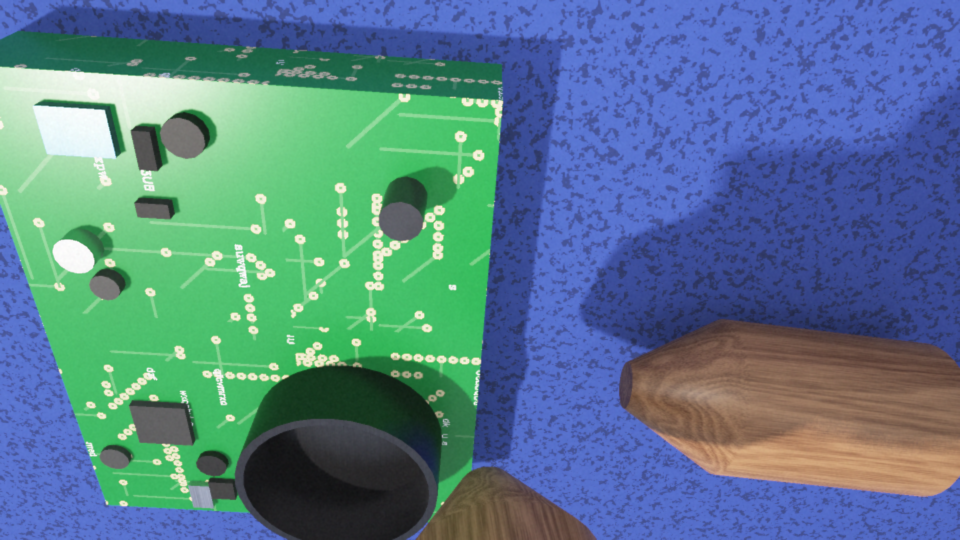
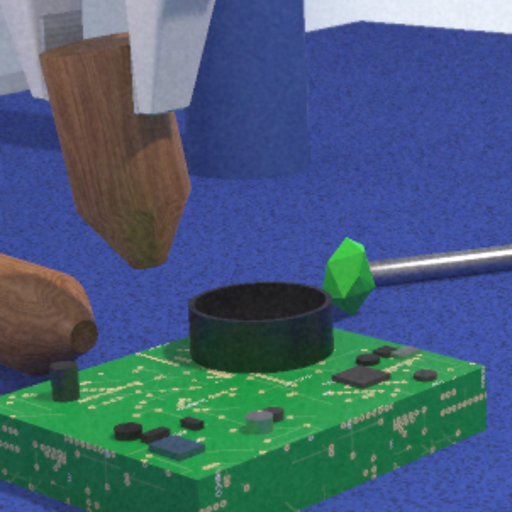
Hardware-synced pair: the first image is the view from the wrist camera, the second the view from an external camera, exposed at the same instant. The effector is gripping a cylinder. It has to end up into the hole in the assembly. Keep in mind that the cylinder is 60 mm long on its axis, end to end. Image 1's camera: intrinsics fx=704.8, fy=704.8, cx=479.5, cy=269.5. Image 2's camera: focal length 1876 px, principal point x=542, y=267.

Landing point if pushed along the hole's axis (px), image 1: x=486, y=447
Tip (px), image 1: x=486, y=487
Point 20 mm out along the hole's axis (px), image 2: x=257, y=227
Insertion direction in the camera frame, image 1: [0.02, -0.55, 0.83]
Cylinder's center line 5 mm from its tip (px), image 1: x=489, y=509
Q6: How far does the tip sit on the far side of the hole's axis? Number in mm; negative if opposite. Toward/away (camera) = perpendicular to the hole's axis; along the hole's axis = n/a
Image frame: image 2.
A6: 11.2
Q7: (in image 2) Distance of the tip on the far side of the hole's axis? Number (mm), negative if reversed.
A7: 11.2
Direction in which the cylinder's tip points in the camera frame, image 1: [-0.11, -0.46, 0.88]
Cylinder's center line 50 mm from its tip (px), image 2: x=106, y=81
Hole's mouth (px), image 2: x=260, y=301
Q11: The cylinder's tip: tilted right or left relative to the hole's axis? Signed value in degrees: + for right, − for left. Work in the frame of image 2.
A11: 9.3
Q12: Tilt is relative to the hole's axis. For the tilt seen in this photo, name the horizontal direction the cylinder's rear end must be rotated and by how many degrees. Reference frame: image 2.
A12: Right, 9.3°
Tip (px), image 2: x=149, y=264
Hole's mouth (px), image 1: x=336, y=490
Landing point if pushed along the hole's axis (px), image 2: x=151, y=295
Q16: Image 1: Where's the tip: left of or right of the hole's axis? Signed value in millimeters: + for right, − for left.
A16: 26.1
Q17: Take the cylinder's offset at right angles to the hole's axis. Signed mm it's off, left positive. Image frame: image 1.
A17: -26.1 mm
